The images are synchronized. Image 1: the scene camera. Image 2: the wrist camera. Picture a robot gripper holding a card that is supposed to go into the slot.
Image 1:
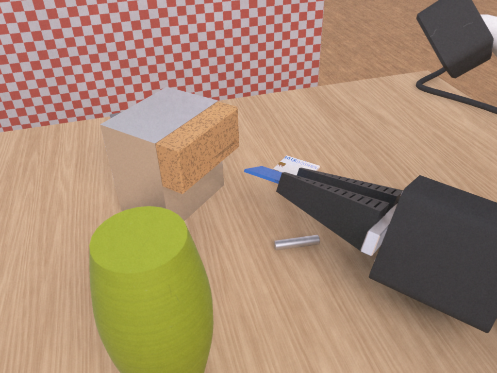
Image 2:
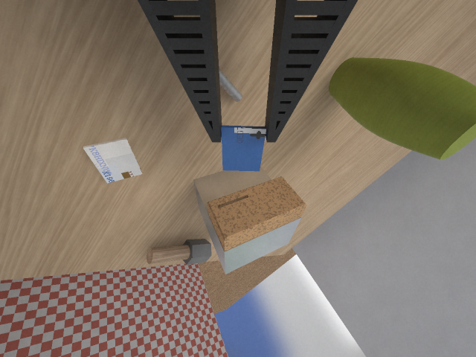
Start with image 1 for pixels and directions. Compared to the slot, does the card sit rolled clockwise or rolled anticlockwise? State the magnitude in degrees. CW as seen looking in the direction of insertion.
Clockwise, 26°

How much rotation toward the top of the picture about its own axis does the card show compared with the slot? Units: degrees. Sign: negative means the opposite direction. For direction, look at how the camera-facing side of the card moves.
26

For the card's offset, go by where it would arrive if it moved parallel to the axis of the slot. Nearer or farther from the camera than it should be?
nearer

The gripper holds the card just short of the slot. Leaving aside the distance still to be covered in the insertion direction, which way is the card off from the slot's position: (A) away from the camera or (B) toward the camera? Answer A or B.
B
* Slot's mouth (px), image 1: [225, 149]
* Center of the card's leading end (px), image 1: [253, 168]
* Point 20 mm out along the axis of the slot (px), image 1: [250, 157]
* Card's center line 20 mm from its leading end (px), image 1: [279, 177]
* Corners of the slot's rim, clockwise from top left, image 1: [215, 156], [235, 139], [235, 142], [215, 159]
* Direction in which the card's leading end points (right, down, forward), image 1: [-0.84, -0.30, 0.44]
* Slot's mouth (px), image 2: [233, 201]
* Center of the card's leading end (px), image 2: [241, 170]
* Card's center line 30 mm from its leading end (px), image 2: [243, 130]
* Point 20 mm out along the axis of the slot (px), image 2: [233, 182]
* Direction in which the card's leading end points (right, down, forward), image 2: [-0.03, 0.69, 0.73]
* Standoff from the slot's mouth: 26.2 mm
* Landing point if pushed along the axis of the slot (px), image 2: [239, 195]
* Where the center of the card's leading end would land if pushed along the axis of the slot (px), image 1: [220, 157]
